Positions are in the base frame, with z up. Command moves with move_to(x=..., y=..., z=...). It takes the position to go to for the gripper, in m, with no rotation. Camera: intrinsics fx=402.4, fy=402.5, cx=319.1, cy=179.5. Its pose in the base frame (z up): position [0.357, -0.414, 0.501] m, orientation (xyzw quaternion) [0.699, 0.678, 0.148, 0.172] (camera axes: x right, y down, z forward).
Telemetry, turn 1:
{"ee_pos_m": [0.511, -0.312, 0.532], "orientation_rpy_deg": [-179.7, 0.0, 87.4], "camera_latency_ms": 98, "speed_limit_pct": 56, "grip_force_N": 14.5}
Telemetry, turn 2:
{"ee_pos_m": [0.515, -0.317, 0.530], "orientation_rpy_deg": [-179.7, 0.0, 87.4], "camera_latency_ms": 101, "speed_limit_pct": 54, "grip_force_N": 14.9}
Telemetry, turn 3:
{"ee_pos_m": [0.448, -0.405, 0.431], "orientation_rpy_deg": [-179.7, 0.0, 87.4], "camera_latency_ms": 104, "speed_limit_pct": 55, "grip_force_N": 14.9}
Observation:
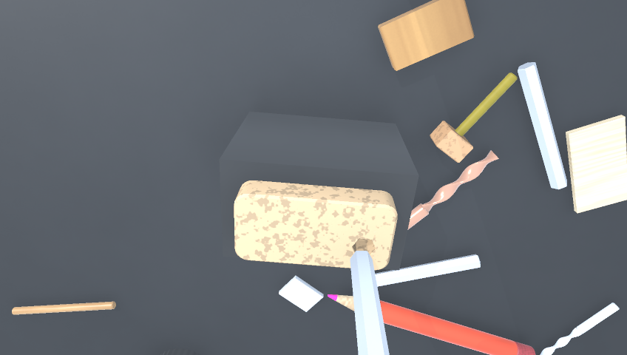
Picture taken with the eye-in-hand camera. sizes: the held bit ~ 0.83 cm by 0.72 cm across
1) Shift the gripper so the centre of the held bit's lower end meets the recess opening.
move_to(x=0.445, y=-0.404, z=0.429)

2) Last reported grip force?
14.9 N
